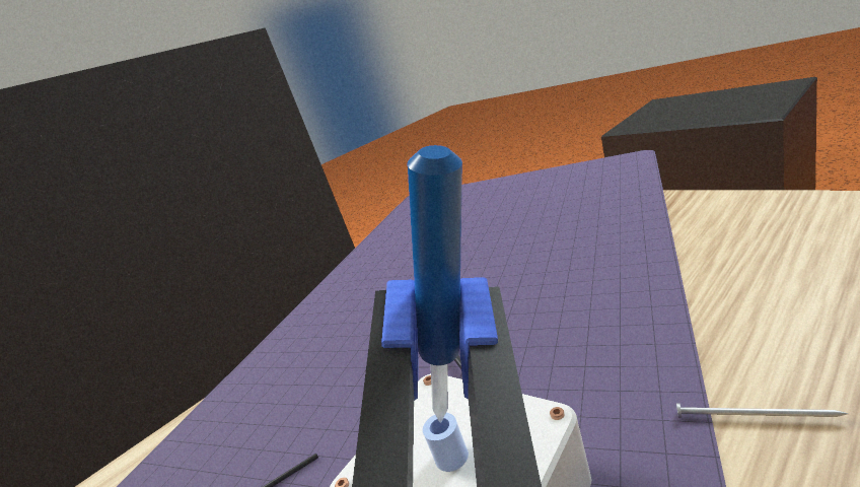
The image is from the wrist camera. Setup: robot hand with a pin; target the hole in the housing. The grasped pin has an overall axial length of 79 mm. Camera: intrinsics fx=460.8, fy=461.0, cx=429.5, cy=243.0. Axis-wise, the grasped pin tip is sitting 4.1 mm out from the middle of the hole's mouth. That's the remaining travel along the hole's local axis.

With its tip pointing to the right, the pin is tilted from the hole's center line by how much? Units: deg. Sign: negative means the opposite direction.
-12
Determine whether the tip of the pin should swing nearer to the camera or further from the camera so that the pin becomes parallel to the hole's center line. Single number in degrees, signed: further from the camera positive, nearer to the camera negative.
-16
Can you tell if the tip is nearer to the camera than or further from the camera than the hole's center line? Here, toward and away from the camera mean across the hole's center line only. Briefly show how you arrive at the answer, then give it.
Tip at (440,421), hole at (439,426)
Gap along the axis ≈ 4.1 mm
Pushed straight in, it lands at (444,432)
Its miss has a component of 8.4 px nearer to the camera
Scale that way ≈ 2.63 px/mm
Offset = 8.4 / 2.63 = 3.2 mm
So: nearer
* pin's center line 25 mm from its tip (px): (439,360)
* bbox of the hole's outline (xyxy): [429, 418, 449, 434]
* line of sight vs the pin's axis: 33°
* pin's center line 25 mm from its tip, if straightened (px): (411,348)
